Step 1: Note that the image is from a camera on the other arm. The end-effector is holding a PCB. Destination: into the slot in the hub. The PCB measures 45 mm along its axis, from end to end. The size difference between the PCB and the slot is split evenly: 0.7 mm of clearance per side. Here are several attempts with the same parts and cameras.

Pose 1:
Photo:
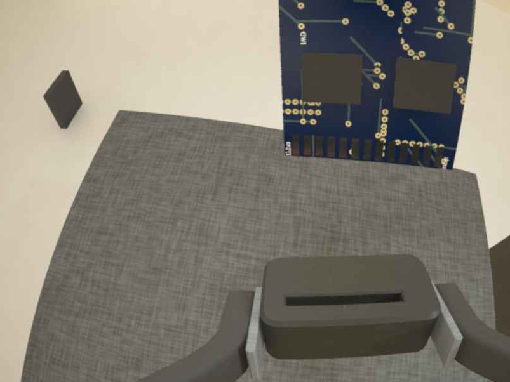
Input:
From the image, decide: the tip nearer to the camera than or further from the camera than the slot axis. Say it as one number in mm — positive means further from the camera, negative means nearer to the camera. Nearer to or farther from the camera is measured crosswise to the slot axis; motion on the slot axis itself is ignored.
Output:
-5.6

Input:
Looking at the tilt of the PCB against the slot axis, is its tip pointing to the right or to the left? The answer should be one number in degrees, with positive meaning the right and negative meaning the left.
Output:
0

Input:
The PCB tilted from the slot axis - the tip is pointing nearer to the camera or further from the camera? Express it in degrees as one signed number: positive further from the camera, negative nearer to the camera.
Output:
0
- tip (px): (368, 160)

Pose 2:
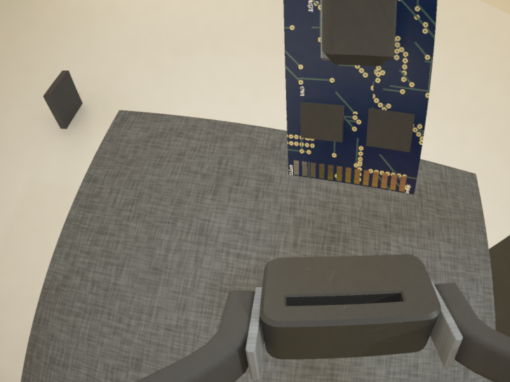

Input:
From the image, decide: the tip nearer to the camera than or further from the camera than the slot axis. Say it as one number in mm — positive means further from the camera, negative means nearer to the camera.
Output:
+8.4

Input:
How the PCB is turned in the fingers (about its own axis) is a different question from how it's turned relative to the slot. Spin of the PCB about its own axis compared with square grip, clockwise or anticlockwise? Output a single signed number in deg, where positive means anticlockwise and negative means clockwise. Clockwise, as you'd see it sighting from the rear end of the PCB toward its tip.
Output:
-20

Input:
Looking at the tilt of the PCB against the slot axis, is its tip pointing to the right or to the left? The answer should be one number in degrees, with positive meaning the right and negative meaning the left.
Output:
0

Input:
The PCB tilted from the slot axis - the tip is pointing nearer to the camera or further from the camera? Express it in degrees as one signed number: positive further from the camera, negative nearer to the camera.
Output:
0
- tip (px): (350, 182)

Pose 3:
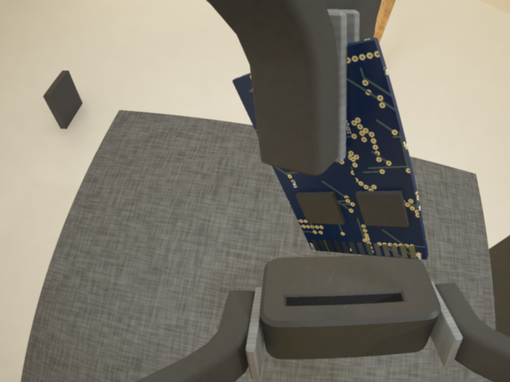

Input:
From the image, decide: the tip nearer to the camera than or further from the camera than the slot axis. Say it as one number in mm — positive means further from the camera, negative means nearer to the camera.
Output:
+1.1

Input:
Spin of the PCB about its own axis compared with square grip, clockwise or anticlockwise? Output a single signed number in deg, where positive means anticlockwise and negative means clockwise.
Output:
0

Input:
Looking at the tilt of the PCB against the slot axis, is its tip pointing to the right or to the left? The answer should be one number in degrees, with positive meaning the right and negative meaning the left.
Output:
+19

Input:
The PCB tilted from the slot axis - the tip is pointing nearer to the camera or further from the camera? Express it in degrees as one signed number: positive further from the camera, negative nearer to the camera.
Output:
+5
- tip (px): (366, 253)

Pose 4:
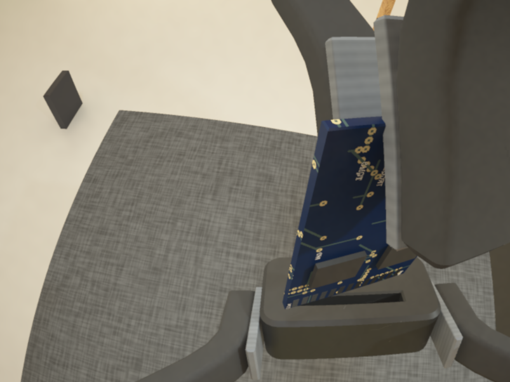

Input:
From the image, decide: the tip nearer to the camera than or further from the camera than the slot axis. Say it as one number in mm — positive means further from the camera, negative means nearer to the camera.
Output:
-7.4

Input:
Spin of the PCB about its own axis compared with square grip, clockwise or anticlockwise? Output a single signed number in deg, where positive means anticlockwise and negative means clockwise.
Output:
+3

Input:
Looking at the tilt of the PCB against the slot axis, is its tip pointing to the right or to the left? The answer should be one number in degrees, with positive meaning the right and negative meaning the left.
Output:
-12

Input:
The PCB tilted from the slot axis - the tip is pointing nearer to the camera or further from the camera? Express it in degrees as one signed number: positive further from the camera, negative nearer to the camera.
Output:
+17
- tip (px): (347, 288)

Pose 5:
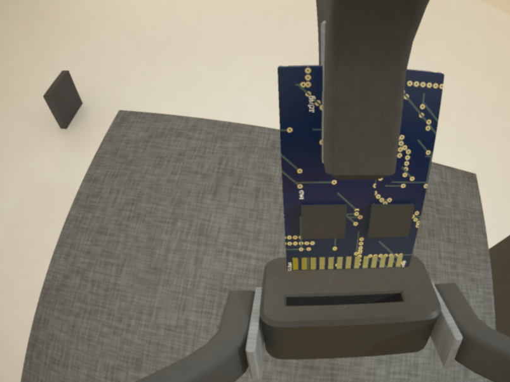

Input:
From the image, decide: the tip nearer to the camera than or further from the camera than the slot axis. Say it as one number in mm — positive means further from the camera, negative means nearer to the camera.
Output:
0.0

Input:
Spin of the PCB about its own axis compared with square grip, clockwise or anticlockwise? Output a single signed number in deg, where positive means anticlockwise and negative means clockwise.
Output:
0

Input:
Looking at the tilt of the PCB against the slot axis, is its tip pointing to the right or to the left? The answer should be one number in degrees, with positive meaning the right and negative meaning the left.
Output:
0

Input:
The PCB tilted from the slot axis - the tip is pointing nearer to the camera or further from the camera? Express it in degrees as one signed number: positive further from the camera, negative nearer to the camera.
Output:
0
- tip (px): (349, 267)
